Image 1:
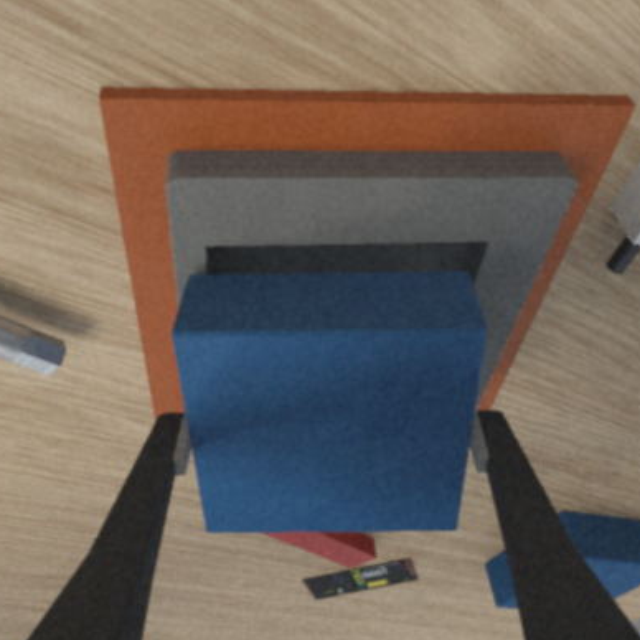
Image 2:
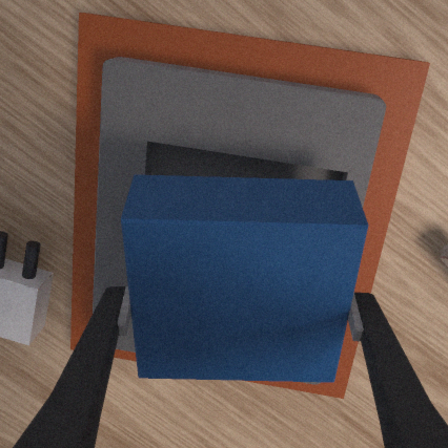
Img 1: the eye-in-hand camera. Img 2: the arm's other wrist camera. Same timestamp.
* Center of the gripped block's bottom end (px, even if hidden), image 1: (329, 377)
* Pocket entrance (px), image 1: (336, 335)
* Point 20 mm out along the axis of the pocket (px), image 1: (348, 404)
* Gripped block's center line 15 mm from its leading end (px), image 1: (330, 422)
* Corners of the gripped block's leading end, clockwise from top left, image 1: (193, 275), (464, 272), (441, 460), (220, 462)
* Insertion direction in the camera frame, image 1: [-0.11, -0.74, 0.66]
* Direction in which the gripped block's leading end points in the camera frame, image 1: [0.00, -0.56, 0.83]
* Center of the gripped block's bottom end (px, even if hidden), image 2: (239, 259)
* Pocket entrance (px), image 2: (233, 247)
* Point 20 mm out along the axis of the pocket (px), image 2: (225, 276)
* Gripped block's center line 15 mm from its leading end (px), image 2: (240, 294)
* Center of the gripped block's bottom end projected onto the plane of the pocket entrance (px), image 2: (243, 244)
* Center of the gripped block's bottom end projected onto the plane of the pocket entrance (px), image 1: (324, 340)

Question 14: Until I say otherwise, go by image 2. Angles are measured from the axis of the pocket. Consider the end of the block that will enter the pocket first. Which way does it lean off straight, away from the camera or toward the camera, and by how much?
Toward the camera, 13°

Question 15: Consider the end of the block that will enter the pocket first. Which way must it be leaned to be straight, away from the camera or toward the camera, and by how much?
Away from the camera, 13°

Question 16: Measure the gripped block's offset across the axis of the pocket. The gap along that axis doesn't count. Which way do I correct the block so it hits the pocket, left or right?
left

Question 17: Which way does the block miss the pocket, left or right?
right

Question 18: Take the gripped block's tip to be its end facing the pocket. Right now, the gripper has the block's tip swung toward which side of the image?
Left

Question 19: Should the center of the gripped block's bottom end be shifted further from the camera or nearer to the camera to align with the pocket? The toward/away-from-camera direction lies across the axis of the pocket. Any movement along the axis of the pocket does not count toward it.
Further

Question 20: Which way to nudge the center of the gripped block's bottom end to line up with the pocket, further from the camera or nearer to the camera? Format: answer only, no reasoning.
Further

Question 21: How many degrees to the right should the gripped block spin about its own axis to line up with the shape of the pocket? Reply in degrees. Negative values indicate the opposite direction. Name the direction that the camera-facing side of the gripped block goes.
5

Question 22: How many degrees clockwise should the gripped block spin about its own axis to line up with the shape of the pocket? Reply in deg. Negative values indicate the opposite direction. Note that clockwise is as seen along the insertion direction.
5

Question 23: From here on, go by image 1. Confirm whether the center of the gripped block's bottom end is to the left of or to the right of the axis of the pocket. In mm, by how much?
Left, 3 mm

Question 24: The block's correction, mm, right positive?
3 mm
